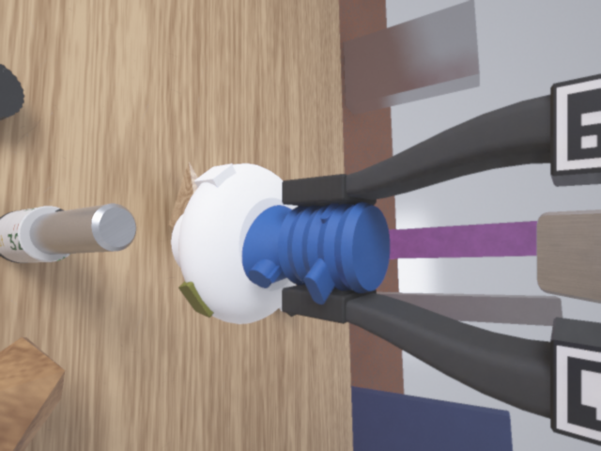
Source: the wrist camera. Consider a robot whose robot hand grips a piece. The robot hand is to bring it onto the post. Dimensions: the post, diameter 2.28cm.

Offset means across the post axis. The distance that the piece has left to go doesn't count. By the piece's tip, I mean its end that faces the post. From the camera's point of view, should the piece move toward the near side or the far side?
Toward the near side.
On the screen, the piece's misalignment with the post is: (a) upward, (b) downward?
(b) downward
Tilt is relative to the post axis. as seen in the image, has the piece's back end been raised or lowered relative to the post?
it's been lowered.
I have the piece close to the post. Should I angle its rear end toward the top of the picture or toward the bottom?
Top
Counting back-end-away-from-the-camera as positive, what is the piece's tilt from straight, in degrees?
-11 degrees
